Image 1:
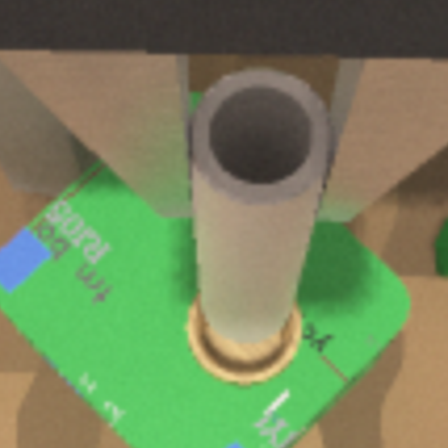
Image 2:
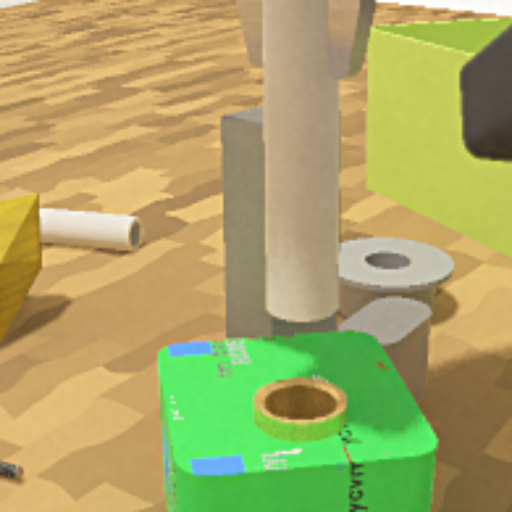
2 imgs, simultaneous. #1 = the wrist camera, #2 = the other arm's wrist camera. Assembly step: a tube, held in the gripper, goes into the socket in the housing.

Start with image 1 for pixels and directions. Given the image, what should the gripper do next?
It's lined up and straight, so slide it straight in.
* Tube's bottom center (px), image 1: (246, 298)
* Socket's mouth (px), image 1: (244, 325)
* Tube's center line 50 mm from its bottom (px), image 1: (255, 201)
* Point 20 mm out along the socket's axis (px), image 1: (246, 299)
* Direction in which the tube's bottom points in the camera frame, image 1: [-0.01, 0.22, 0.98]
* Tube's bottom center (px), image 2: (301, 306)
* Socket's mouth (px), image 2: (300, 399)
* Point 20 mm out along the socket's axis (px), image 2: (301, 311)
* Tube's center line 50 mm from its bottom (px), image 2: (301, 56)
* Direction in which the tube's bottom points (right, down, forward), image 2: [0.04, 0.89, 0.46]
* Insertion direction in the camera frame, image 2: [0.04, 0.89, 0.46]
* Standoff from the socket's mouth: 21.0 mm
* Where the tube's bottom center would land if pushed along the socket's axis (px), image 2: (300, 399)
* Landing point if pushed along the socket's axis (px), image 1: (244, 325)
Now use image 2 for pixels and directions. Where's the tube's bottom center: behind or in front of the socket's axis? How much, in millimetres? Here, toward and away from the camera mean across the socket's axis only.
0.0 mm
